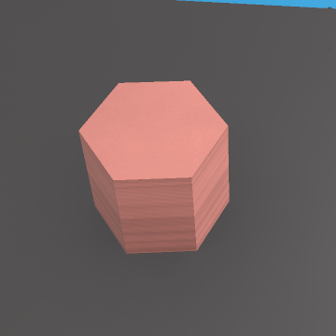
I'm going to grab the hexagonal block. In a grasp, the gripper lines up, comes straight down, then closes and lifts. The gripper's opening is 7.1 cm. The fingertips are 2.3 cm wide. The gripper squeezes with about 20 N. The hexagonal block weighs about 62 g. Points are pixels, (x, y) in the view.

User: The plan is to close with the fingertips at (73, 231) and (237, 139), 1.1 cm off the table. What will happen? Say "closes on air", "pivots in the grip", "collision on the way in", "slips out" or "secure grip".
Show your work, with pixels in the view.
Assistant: Way in: clear.
The fingers overlap it by 3.1 cm from their tips.
Width at the pads: 4.4 cm
Once gripped, the pads press on it head-on.
Weight: about 62 g
Center of mass: (158, 167), 0.1 cm horizontally from the middle of where it's gripped
The pads can hold that.
Answer: secure grip
